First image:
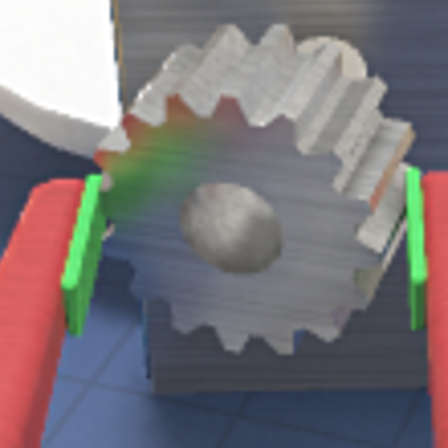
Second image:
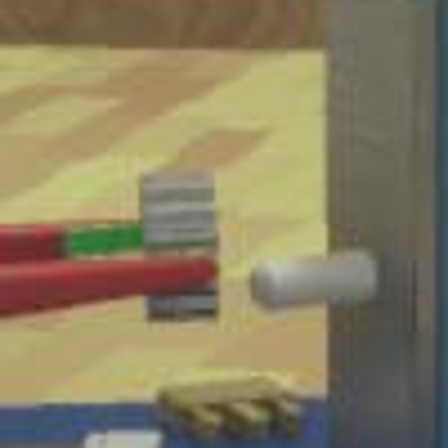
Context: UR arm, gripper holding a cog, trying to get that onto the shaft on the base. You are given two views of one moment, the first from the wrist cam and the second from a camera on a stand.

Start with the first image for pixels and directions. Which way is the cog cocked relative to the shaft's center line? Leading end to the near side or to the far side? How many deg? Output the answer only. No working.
2° to the near side
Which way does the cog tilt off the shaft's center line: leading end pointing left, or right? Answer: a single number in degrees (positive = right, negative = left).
17
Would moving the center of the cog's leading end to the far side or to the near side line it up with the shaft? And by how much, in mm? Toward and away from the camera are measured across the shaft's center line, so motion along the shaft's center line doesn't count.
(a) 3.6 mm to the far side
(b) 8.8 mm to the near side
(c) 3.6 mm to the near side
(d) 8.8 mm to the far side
d
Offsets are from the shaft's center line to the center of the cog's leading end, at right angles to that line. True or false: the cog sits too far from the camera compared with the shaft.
False
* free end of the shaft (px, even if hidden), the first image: (320, 184)
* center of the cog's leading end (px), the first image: (280, 152)
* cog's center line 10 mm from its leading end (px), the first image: (248, 201)
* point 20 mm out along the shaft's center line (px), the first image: (317, 286)
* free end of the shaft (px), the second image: (254, 287)
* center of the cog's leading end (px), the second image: (214, 245)
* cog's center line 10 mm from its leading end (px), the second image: (167, 247)
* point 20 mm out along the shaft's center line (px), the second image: (167, 296)
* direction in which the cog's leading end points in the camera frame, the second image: [1.00, -0.05, 0.02]
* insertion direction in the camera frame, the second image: [0.94, -0.13, 0.31]
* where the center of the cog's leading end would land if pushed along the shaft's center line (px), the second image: (246, 242)
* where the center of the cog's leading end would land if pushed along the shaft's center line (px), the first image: (282, 117)
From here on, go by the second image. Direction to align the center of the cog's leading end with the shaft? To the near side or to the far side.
near side
